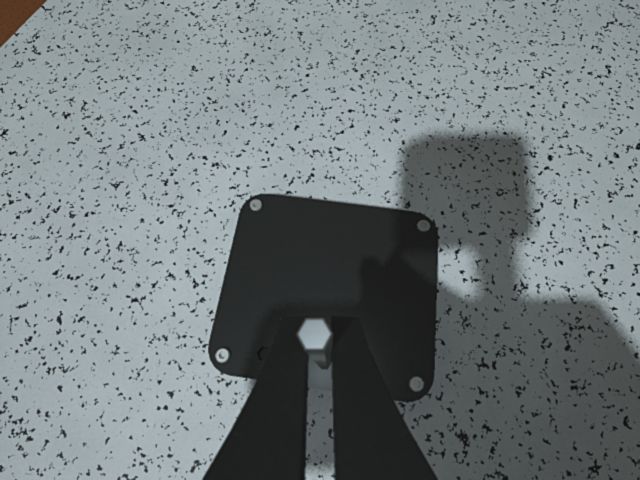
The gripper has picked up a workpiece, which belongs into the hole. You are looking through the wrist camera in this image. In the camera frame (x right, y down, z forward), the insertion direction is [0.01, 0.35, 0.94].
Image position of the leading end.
(324, 363)

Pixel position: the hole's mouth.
(264, 353)

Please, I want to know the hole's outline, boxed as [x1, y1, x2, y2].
[257, 346, 271, 361]

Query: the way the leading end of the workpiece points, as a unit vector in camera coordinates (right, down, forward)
[0.03, 0.36, 0.93]

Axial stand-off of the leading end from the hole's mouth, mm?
Can't tell exactly when looking along the axis: about 0 to 4 mm. A look from the side would help.

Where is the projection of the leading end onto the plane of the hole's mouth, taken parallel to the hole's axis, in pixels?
(324, 363)

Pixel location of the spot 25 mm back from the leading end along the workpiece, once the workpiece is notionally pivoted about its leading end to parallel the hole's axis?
(325, 360)

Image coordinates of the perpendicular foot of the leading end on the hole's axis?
(263, 353)

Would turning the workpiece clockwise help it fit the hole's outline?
Yes.

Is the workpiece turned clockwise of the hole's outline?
No.

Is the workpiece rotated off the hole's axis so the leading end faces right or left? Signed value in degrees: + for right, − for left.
1

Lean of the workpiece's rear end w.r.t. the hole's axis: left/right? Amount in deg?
1° left

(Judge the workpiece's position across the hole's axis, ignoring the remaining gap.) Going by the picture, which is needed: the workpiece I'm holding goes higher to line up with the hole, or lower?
higher

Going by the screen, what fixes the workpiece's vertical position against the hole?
Bring it higher

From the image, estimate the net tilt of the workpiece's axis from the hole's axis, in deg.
1
